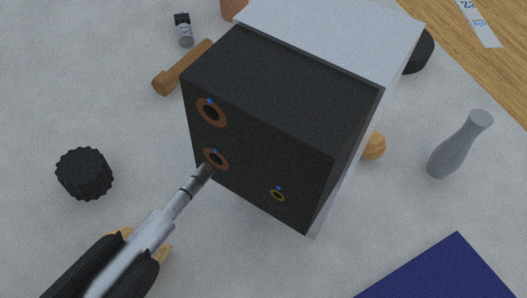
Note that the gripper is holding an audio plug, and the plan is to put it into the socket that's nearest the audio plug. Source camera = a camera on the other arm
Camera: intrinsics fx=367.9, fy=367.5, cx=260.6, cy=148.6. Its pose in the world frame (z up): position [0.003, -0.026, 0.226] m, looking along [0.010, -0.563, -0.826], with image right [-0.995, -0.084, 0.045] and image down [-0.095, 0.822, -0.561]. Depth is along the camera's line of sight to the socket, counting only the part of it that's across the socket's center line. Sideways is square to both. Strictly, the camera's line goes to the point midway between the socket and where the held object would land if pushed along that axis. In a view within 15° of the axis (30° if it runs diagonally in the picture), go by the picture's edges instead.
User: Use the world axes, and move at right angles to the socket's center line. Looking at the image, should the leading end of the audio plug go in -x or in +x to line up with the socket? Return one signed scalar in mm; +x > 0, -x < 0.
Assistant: -1.3
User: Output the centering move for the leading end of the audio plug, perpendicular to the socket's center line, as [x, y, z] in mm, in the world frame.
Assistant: [-1.3, 0.7, 3.4]
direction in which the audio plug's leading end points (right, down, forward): [0.46, -0.60, 0.66]
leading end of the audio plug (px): (209, 167)
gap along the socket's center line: 3.0 mm
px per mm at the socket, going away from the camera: 1.0
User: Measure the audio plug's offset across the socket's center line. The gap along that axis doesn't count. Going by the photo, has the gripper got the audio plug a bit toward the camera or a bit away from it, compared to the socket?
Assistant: A bit away from the camera, 3.7 mm.
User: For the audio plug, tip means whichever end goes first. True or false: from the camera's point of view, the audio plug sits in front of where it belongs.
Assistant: False
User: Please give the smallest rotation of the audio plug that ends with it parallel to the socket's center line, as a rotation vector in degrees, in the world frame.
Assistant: [-9, 5, -4]
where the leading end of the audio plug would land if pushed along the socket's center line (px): (213, 161)
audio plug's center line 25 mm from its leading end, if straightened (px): (168, 213)
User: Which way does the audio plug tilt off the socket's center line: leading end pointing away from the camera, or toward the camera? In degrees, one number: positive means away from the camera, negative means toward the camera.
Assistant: 11.5
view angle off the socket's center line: 66.1°
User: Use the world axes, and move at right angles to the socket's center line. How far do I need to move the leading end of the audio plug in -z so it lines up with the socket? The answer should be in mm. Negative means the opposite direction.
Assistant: -3.4
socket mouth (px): (216, 159)
